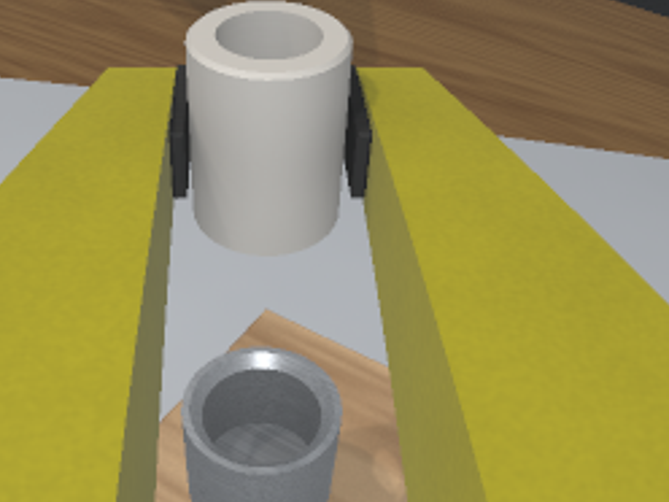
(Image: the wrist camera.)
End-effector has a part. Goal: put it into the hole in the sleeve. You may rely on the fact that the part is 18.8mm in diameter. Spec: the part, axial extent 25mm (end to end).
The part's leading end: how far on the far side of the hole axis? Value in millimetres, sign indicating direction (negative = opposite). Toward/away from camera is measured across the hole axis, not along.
-0.2
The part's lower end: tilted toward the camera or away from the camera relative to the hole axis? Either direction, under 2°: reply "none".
none
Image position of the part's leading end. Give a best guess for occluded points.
(266, 206)
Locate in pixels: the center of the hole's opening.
(261, 406)
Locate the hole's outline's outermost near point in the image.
(260, 456)
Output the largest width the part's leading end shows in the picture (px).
145
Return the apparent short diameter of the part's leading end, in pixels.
92
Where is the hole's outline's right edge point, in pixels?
(322, 408)
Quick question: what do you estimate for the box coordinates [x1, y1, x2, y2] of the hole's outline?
[201, 361, 321, 456]
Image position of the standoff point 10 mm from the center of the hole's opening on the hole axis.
(262, 369)
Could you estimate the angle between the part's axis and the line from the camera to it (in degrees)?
51
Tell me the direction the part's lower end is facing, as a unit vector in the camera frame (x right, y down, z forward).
[-0.01, 0.81, 0.59]
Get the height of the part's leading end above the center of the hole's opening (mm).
43.1
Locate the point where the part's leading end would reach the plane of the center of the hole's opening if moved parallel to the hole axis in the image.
(260, 407)
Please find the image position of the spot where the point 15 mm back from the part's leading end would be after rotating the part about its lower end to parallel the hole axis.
(268, 108)
